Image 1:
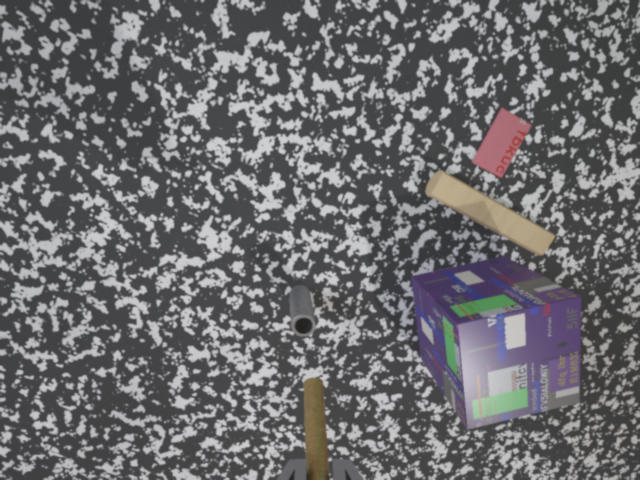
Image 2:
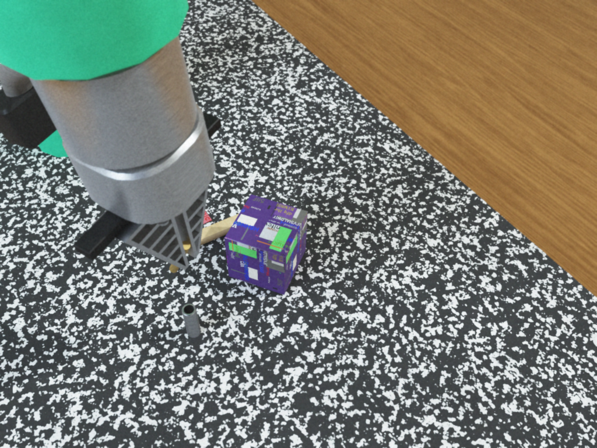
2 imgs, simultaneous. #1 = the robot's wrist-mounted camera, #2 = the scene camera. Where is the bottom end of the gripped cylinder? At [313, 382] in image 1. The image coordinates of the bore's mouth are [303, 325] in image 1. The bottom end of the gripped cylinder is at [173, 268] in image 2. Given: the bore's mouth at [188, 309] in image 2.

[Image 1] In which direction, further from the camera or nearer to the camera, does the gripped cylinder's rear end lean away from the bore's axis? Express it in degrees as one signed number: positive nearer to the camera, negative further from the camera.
-24
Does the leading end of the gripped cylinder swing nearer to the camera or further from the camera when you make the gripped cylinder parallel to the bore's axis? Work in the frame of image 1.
further
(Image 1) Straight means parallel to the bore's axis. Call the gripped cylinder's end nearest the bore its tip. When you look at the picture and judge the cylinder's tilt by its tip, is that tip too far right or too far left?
The tip is too far right.
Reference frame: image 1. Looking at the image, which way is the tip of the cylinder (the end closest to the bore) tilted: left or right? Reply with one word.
right
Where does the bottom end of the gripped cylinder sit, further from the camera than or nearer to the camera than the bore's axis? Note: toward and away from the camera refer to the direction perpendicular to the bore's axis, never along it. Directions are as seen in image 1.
nearer
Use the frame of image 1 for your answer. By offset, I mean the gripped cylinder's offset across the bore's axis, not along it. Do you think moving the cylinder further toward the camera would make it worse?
Yes
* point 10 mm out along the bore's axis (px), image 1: [305, 340]
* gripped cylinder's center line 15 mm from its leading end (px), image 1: [316, 444]
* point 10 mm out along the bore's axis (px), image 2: [186, 300]
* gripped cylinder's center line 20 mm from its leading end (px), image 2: [179, 256]
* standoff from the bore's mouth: 40 mm
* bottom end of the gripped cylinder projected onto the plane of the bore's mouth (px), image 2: [182, 305]
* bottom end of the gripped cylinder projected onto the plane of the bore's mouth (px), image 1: [303, 312]
